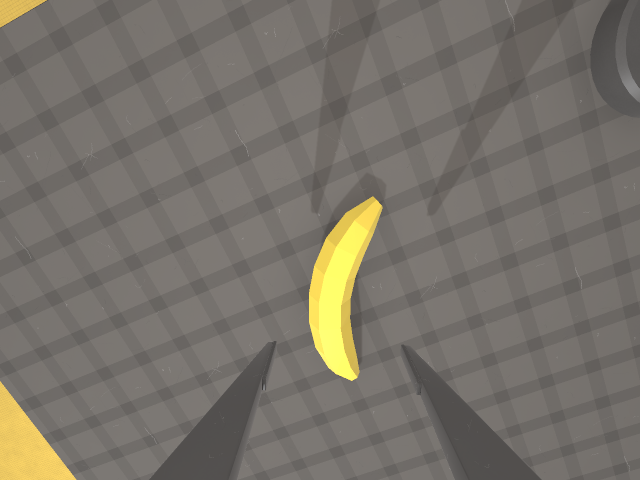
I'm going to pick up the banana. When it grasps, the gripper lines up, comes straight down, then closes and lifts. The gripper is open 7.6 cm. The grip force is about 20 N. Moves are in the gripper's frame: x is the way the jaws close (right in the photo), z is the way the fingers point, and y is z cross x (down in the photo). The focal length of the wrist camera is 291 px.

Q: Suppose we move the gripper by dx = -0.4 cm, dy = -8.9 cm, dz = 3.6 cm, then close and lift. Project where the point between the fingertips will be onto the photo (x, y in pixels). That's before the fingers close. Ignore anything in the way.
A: (334, 197)

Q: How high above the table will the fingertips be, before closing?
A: 1.9 cm

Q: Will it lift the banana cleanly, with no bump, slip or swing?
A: No.

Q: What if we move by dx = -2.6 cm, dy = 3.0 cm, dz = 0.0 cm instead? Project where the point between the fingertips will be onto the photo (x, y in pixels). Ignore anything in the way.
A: (296, 388)

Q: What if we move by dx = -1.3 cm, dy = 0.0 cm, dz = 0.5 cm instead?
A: (317, 342)

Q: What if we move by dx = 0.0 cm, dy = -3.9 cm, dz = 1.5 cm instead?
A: (339, 278)

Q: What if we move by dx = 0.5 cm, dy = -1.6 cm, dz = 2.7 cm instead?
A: (344, 303)

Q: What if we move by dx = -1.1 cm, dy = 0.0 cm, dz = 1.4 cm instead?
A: (321, 334)
